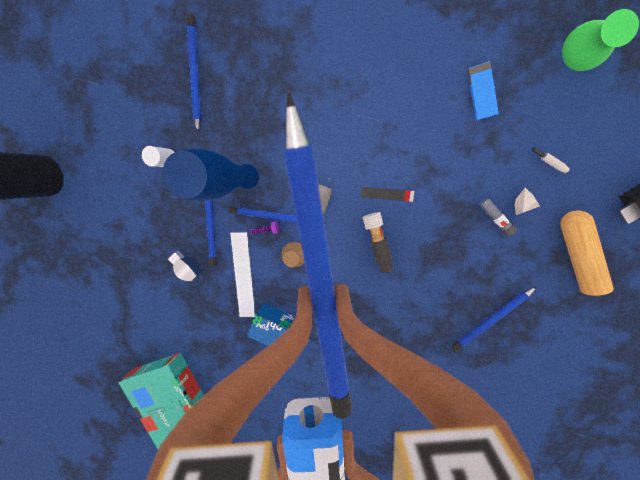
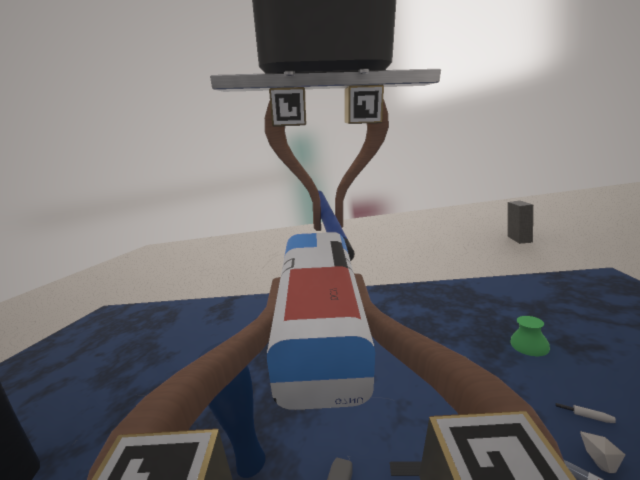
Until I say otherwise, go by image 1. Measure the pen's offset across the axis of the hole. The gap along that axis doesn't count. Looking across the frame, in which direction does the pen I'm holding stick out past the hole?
To the right.
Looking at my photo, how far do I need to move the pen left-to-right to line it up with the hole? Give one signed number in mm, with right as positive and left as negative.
-13 mm
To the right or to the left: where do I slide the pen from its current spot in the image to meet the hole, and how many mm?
To the left, 13 mm
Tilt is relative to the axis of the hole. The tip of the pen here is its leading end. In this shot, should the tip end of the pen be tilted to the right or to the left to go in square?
It should be tilted to the left.
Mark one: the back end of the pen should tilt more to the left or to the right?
right
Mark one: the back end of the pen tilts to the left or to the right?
left
